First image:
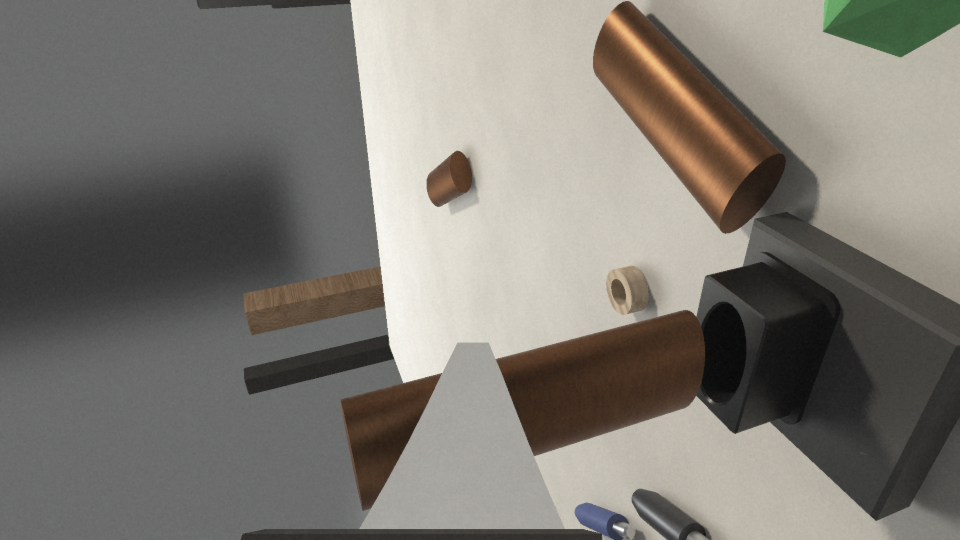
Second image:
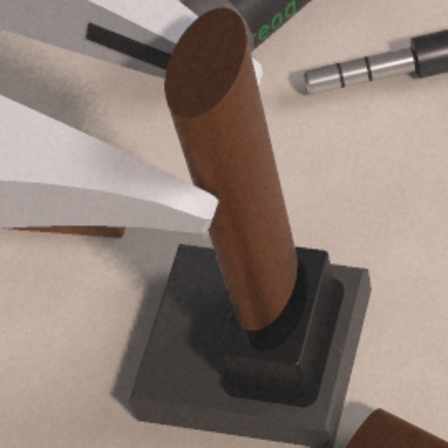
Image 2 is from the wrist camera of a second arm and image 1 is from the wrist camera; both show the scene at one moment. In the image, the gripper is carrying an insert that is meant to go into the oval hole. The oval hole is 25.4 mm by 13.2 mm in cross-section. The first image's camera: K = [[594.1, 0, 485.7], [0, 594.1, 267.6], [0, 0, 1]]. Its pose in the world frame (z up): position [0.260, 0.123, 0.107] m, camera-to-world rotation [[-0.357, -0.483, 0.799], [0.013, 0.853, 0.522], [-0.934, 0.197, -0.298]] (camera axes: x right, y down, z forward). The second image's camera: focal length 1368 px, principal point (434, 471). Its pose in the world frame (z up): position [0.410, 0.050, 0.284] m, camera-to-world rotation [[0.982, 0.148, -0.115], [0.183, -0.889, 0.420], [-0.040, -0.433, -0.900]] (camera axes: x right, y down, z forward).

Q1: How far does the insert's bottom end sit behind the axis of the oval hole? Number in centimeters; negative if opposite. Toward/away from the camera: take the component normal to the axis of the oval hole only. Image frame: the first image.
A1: -0.14
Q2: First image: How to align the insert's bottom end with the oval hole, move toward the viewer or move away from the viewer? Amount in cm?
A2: Away, 0.14 cm
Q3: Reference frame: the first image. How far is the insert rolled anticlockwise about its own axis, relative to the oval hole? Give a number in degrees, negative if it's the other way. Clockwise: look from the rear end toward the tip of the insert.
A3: -2
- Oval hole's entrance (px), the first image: (719, 355)
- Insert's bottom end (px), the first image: (681, 361)
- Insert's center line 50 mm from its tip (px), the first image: (450, 428)
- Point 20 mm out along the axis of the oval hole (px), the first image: (638, 379)
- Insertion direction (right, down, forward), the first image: [0.93, -0.20, 0.30]
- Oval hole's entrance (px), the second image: (274, 300)
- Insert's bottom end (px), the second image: (265, 281)
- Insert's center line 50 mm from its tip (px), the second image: (224, 129)
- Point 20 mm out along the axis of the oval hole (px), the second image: (260, 248)
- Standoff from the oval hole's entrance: 1.00 cm
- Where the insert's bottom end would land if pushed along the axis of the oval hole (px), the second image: (272, 307)
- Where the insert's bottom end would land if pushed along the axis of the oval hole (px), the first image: (721, 349)
